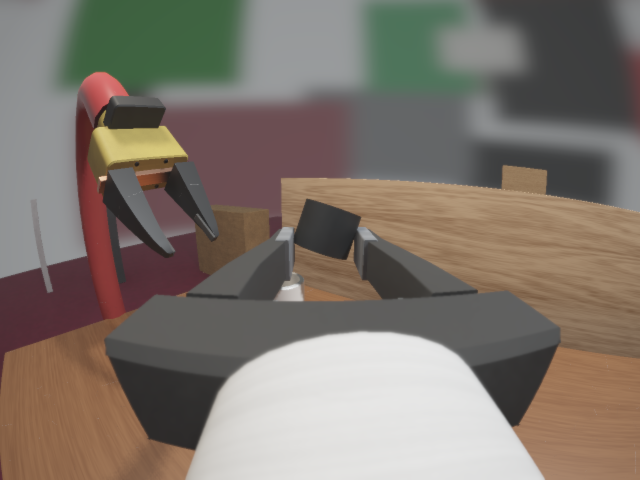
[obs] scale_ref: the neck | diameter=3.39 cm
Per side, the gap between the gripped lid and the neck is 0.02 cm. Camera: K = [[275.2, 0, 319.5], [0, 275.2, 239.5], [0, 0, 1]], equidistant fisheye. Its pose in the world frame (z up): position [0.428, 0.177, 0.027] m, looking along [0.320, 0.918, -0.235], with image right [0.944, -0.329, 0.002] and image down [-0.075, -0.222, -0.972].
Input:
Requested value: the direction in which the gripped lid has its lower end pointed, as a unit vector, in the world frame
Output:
[-0.35, -0.03, -0.94]
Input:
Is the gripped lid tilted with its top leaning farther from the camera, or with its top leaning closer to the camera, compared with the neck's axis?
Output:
Farther
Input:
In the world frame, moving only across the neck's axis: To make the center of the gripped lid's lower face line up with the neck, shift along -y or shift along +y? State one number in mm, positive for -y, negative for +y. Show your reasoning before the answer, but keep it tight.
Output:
Move right ≈ -27.7 mm, along [0.97, -0.25, 0.00]
Move farther from the camera ≈ -4.9 mm, along [0.25, 0.97, 0.00]
y: -27.7 × -0.25 + -4.9 × 0.97 = 2.2 mm
=> -2.2
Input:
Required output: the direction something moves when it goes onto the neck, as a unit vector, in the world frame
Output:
[0.00, 0.00, -1.00]
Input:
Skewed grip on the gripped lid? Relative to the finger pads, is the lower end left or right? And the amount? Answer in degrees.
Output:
19° left
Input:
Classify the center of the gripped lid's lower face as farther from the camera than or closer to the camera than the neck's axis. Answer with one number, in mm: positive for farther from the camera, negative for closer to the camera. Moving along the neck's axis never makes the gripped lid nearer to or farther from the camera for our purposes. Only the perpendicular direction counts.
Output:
4.9
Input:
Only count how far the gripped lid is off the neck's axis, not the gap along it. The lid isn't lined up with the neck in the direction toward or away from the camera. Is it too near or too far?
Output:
Too far
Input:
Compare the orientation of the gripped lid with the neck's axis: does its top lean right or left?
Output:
Right
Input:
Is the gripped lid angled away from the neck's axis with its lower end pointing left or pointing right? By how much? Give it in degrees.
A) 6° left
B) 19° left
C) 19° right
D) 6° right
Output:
B
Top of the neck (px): (279, 279)
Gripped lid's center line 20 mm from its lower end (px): (329, 222)
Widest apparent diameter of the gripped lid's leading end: 57 px
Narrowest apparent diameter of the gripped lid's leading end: 7 px
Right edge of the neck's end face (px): (303, 278)
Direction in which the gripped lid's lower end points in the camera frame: [-0.32, 0.94, 0.08]
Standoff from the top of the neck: 18.7 mm
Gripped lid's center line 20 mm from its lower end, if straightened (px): (319, 220)
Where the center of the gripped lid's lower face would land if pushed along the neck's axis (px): (319, 275)
